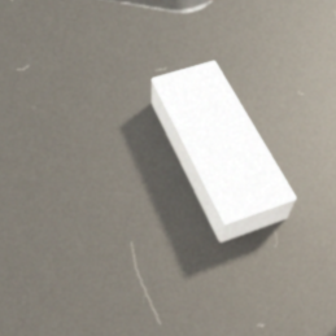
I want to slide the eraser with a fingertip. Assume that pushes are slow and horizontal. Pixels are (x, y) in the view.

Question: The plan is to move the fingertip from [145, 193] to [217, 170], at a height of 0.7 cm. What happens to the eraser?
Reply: It slides, and turns counterclockwise by about 20° (seen from above).
